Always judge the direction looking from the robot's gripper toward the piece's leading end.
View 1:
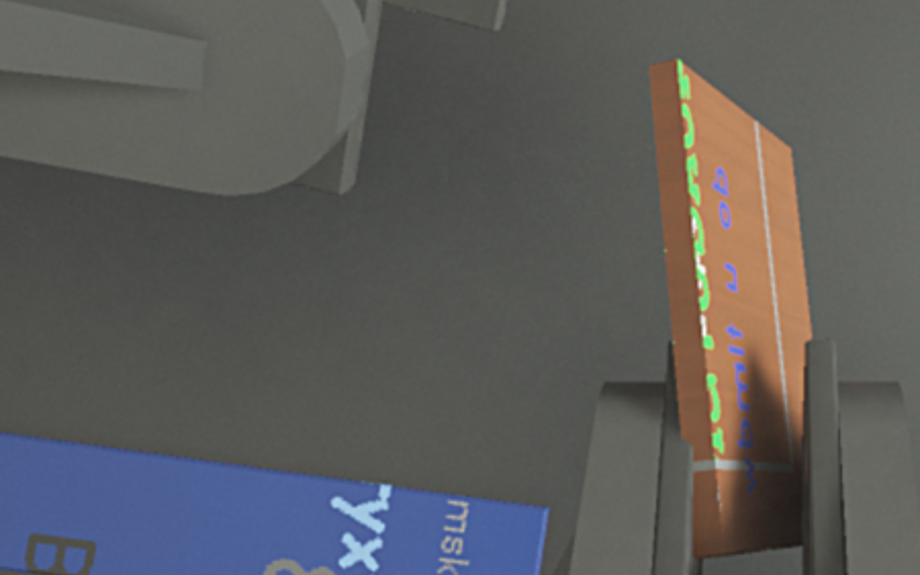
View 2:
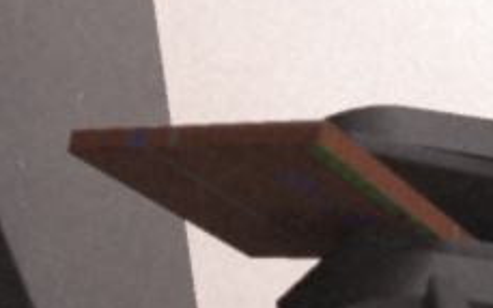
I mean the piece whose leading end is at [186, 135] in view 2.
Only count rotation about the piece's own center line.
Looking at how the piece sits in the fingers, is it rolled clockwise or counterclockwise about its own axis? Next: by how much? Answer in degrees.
counterclockwise, 19°
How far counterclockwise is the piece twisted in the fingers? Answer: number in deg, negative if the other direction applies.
19
